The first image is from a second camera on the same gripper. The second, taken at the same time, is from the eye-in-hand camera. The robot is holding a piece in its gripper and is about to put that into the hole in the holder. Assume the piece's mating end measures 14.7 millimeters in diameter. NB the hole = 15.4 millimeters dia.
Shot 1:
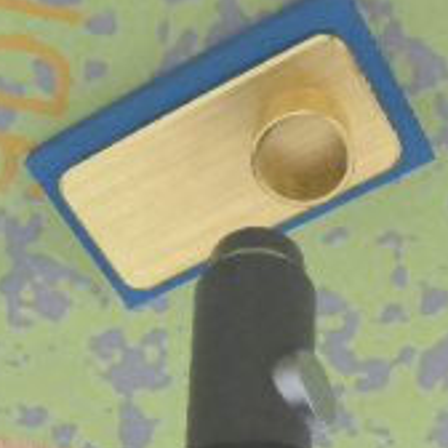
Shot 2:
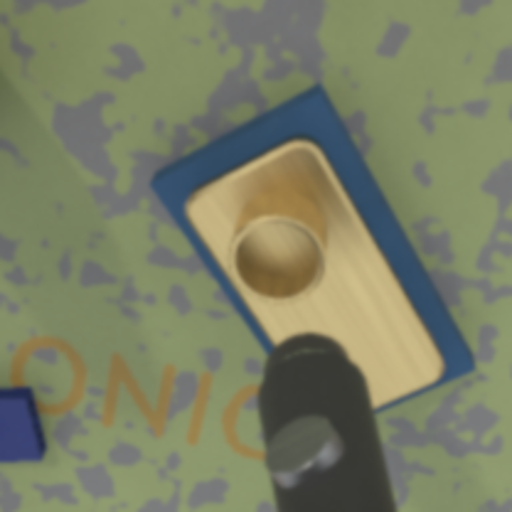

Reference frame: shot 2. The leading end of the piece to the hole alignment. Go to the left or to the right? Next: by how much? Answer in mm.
Left, 8 mm

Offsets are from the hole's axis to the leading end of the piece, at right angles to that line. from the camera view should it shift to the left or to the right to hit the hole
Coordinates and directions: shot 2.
to the left

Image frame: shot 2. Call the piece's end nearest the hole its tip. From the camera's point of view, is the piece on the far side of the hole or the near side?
The far side

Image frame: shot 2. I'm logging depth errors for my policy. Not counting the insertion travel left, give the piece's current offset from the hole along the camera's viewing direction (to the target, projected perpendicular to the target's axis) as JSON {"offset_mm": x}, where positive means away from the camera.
{"offset_mm": 7}

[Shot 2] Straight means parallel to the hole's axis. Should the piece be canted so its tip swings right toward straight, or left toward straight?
Right

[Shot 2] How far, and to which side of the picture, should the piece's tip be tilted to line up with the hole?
10° to the right
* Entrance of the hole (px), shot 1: x=303, y=160
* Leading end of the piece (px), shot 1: x=256, y=262
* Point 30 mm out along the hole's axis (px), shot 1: x=309, y=244
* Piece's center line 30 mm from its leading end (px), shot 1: x=250, y=405
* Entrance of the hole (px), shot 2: x=276, y=262
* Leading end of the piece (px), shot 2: x=307, y=367
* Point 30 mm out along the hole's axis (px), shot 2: x=262, y=347
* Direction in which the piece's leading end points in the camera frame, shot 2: [-0.16, -0.55, 0.82]
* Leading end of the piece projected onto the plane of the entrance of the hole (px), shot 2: x=313, y=299
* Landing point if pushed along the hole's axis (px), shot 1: x=258, y=195

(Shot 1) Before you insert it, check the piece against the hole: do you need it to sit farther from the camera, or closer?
Closer

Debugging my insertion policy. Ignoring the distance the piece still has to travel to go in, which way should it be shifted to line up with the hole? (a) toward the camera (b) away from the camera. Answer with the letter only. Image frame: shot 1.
a
